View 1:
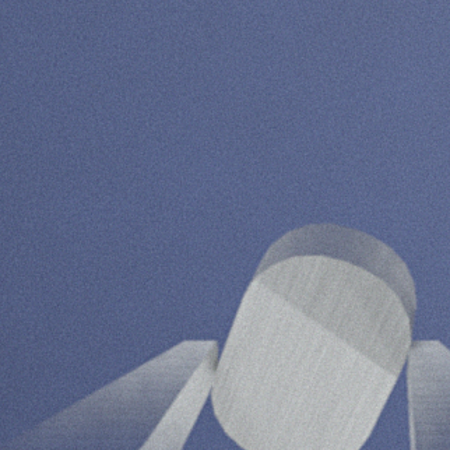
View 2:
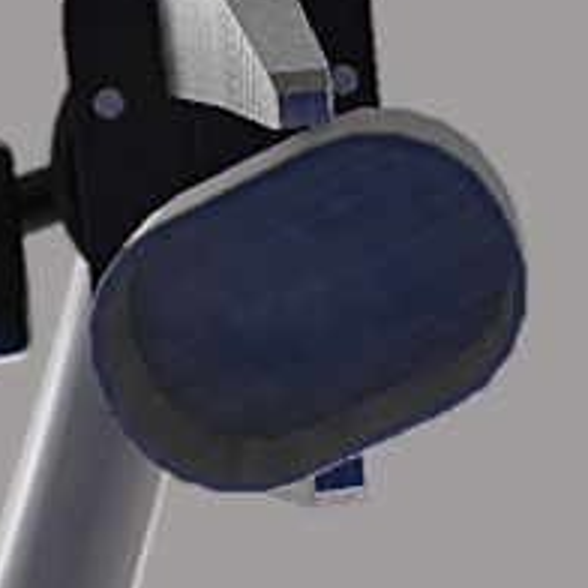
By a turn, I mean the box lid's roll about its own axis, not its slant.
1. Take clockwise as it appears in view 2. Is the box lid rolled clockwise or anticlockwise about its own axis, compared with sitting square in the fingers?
anticlockwise
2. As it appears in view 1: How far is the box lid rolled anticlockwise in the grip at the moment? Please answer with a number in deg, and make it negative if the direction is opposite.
-22
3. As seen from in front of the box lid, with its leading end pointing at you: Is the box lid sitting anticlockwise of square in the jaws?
yes
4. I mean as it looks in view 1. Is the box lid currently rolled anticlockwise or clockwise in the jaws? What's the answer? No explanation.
clockwise
